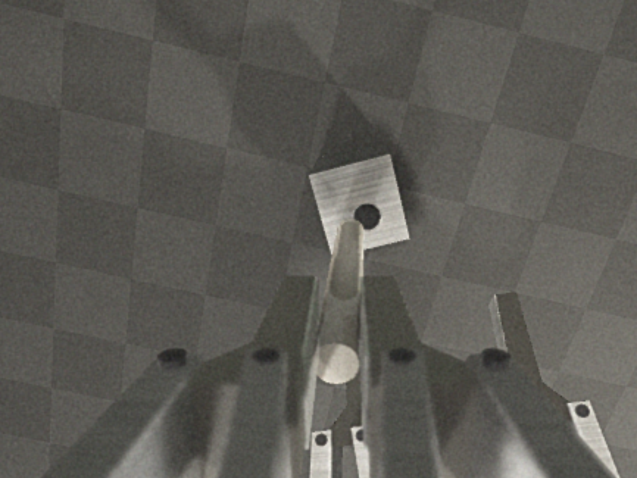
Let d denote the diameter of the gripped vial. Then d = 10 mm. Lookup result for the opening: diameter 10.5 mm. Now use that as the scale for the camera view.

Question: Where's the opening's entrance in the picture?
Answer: x=367, y=217
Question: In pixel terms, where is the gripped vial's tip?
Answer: x=350, y=230
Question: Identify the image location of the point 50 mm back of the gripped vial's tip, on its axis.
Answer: x=343, y=290
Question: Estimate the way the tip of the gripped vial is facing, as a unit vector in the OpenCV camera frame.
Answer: [0.04, -0.38, 0.92]
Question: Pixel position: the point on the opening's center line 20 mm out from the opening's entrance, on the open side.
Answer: x=367, y=232
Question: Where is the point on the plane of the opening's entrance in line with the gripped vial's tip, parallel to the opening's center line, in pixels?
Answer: x=350, y=223
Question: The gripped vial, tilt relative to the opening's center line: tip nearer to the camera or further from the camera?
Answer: Nearer
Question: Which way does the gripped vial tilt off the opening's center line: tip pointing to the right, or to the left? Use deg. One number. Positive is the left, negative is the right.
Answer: -1
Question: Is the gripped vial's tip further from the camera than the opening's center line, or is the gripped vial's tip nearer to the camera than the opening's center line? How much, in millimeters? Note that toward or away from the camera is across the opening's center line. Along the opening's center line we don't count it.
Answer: Further, 2.6 mm
